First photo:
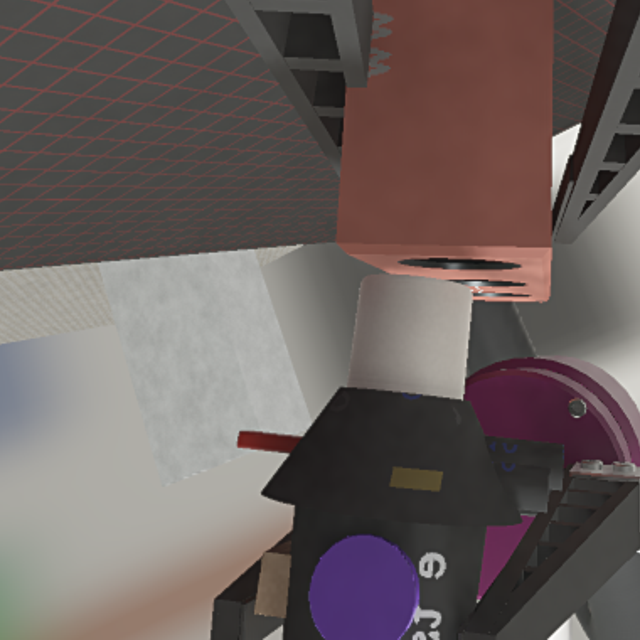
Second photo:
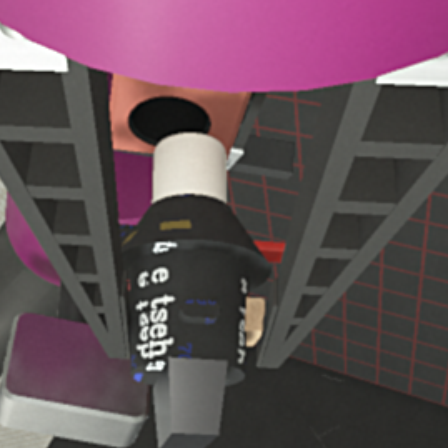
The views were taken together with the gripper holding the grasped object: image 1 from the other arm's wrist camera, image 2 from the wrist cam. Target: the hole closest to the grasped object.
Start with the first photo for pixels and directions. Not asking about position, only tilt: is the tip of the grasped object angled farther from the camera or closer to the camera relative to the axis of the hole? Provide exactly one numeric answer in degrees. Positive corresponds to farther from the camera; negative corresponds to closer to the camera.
5.3

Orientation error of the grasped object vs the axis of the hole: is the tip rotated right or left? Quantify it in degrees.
3.9° right

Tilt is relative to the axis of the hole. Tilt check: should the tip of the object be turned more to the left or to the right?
left

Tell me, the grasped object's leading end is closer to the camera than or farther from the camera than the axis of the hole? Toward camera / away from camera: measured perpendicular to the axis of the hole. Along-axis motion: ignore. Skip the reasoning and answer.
Closer

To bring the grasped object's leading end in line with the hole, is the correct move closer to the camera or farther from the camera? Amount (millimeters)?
4.0 mm farther
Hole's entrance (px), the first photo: (459, 264)
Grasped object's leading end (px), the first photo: (417, 284)
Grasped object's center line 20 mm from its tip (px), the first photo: (401, 419)
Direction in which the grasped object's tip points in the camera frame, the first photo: [0.10, -0.95, 0.31]
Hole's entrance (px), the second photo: (169, 123)
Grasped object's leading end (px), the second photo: (189, 151)
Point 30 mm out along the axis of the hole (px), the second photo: (161, 231)
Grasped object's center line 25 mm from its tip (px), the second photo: (189, 246)
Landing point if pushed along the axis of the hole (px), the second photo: (190, 138)
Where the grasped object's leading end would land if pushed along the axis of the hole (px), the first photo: (418, 260)

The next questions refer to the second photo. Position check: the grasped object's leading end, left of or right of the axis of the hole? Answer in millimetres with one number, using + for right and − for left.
5.4

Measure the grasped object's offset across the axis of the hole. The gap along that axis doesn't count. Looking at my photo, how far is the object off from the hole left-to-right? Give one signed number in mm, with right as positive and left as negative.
+5.4 mm
